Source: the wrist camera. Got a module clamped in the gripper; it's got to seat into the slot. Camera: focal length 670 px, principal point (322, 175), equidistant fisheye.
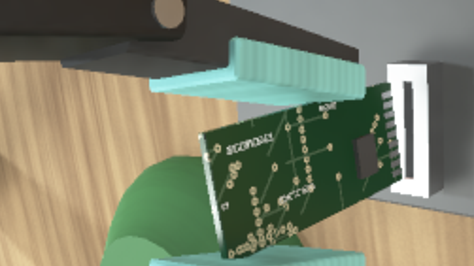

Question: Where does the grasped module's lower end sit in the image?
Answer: (394, 131)
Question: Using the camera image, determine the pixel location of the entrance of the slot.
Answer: (408, 130)
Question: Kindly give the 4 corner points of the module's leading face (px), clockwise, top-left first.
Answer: (384, 82), (390, 81), (403, 179), (397, 179)
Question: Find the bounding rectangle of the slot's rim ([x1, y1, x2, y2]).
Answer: [402, 81, 413, 178]
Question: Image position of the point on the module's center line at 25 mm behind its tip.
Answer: (319, 159)
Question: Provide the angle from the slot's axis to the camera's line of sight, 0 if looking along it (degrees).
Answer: 33 degrees
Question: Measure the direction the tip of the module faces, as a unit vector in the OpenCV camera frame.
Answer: [0.60, -0.25, 0.76]
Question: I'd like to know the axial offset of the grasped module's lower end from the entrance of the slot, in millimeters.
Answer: 6 mm
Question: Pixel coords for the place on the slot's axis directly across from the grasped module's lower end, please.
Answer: (394, 136)
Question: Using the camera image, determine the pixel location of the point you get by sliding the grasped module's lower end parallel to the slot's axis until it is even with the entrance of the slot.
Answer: (408, 126)
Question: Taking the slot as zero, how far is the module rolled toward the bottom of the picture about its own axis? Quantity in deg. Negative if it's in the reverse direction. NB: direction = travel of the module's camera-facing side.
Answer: -7
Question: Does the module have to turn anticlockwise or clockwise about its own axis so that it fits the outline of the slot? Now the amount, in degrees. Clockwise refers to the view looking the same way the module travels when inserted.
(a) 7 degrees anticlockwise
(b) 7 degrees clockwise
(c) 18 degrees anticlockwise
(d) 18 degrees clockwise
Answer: b
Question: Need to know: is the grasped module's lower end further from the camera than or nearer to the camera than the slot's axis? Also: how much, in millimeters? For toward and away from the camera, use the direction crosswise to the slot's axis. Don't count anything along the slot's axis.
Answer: 0 mm
